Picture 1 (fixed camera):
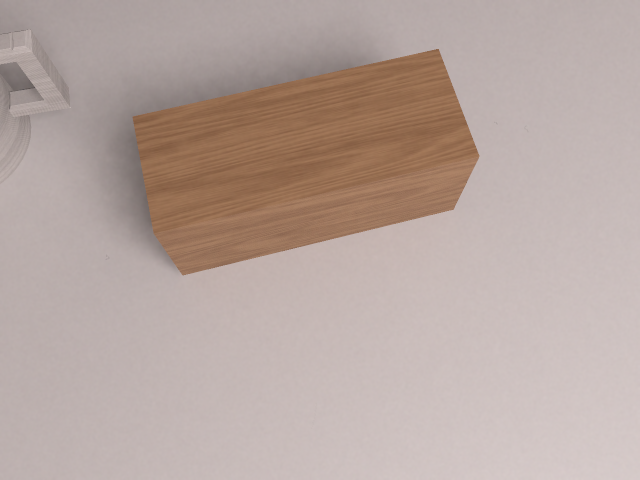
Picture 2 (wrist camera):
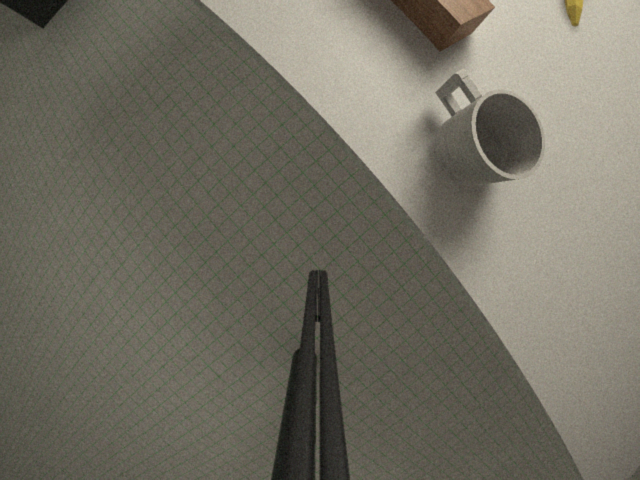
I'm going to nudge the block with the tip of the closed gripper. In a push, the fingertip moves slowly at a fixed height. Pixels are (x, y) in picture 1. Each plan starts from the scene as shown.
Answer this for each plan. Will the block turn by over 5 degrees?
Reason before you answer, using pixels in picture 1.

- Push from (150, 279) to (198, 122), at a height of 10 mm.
Center of mass: (305, 166)
Looking along the push, its line passes 62 mm left of the center of mass.
Pushing on the left turns it clockwise.
Answer: Yes

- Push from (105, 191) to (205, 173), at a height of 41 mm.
Center of mass: (305, 166)
The line of the push goes through the center of mass.
That leaves almost no lever to turn it.
Answer: No
